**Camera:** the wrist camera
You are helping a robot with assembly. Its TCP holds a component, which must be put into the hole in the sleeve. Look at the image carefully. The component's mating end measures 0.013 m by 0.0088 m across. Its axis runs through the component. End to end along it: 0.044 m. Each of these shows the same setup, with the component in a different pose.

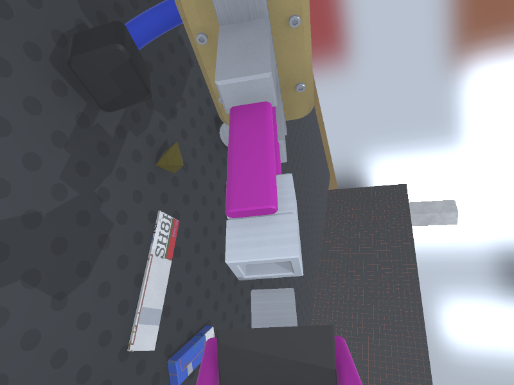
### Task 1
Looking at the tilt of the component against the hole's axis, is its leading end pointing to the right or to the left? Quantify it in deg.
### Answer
left, 1°
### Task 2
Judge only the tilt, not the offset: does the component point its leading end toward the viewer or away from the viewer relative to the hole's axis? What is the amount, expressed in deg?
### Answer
0°
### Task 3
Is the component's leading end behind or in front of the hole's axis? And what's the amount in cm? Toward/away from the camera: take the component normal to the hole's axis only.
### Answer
behind, 0.9 cm
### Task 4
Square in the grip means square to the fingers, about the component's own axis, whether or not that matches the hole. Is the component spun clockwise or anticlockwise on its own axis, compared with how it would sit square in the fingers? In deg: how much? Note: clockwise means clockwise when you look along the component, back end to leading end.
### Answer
anticlockwise, 2°

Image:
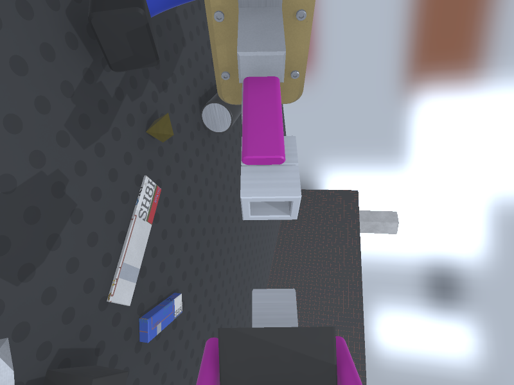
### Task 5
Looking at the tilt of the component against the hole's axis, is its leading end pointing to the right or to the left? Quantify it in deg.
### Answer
0°
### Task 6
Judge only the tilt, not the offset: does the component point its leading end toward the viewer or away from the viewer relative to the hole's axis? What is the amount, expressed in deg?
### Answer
0°
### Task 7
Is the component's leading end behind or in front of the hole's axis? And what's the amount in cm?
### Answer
0.0 cm
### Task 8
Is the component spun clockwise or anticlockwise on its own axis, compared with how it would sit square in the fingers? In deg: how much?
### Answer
0°

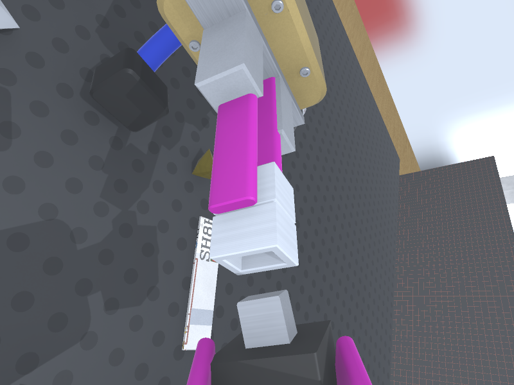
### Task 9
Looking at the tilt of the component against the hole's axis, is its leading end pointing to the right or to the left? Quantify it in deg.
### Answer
left, 12°
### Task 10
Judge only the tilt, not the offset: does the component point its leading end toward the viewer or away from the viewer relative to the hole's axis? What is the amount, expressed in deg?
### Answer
toward, 24°
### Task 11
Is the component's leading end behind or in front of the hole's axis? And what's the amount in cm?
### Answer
behind, 0.5 cm
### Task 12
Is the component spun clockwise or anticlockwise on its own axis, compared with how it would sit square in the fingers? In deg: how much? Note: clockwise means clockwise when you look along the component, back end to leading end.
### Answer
anticlockwise, 20°

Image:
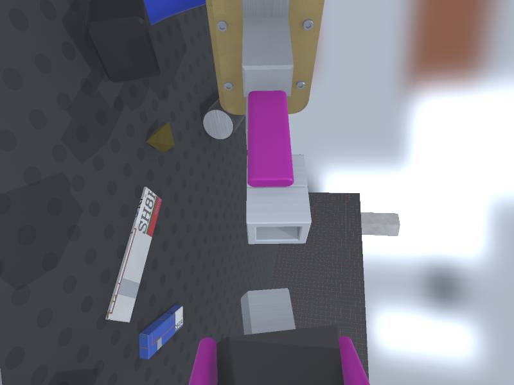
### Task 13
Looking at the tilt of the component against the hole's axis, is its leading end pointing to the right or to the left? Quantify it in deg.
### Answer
left, 7°
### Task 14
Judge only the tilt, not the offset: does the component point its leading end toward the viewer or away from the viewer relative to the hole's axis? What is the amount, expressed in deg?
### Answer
toward, 4°
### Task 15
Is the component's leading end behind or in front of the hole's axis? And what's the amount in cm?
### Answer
0.0 cm
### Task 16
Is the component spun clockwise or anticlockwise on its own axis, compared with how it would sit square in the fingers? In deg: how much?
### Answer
clockwise, 17°

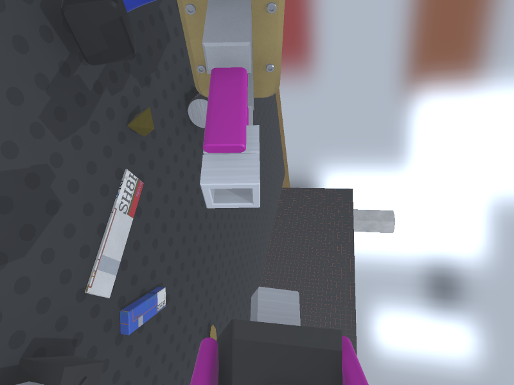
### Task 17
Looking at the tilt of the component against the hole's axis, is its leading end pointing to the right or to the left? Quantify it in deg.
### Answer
right, 2°
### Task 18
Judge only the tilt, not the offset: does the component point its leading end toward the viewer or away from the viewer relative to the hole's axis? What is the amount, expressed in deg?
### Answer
away, 3°
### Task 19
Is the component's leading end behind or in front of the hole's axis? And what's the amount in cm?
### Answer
behind, 0.2 cm
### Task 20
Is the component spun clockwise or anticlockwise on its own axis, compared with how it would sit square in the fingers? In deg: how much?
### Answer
clockwise, 15°

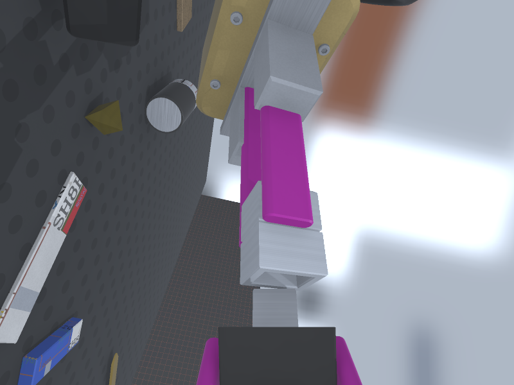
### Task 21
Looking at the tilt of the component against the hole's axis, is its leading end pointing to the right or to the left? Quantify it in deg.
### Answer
right, 1°
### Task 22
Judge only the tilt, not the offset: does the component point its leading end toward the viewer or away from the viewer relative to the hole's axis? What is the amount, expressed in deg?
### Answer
0°
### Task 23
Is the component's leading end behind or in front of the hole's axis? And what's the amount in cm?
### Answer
behind, 0.8 cm
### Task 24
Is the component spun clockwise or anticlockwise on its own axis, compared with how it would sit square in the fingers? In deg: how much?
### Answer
0°

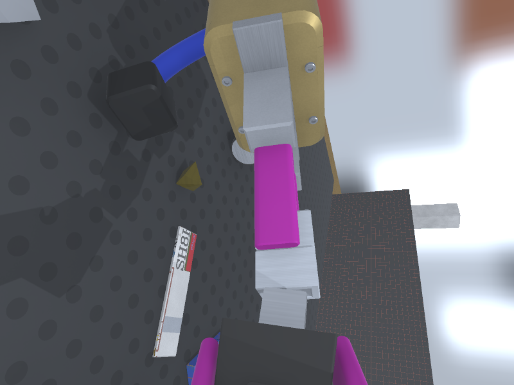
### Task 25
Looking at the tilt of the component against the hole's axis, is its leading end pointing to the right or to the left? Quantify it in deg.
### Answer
right, 10°
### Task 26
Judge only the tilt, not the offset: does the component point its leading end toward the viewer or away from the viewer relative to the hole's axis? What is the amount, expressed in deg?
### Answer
away, 2°
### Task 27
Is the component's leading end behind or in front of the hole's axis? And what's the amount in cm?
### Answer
in front, 1.2 cm
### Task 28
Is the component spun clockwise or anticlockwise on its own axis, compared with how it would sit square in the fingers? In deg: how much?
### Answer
anticlockwise, 8°

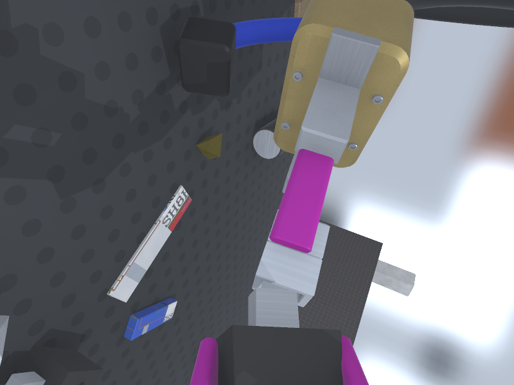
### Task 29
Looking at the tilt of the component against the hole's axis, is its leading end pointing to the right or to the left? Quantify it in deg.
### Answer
left, 19°
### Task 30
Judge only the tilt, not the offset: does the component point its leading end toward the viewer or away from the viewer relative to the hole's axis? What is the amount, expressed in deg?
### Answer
toward, 1°
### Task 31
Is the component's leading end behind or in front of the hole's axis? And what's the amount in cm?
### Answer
in front, 1.5 cm
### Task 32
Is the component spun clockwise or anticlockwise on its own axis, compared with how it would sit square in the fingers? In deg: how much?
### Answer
clockwise, 17°
